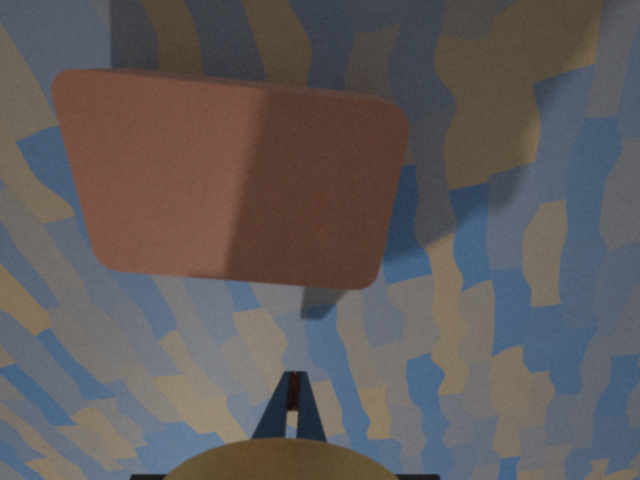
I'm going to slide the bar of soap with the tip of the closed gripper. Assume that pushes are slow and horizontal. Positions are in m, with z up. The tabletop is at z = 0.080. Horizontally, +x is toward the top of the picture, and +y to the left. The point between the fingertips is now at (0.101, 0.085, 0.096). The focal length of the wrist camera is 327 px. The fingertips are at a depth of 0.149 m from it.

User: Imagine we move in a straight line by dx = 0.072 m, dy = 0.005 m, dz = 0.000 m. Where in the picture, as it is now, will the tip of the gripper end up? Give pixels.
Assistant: (274, 232)

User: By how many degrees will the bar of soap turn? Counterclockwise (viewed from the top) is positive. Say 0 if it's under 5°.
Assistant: 7

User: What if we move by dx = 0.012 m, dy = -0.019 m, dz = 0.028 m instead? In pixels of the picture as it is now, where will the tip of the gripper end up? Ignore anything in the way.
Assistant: (342, 413)

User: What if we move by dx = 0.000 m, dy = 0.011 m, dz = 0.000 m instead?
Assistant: (271, 373)

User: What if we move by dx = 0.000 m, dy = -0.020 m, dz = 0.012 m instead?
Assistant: (341, 396)
